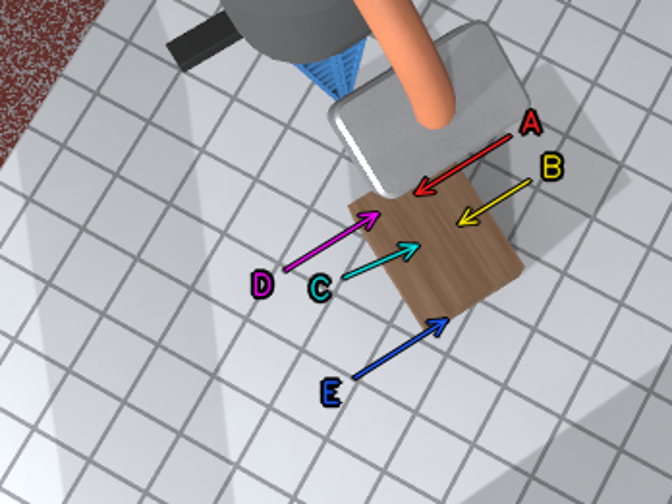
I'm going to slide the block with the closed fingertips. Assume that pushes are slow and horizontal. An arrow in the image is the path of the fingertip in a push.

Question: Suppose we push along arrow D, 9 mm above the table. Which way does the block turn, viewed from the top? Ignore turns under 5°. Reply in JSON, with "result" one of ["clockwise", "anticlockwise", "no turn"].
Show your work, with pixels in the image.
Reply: The push goes from [285, 270] to [376, 213].
In the image, it goes mostly right.
The center of mass is at [435, 242].
The push's line passes above the center of mass.
Pushing right, above the center of mass, turns it clockwise.
Answer: {"result": "clockwise"}
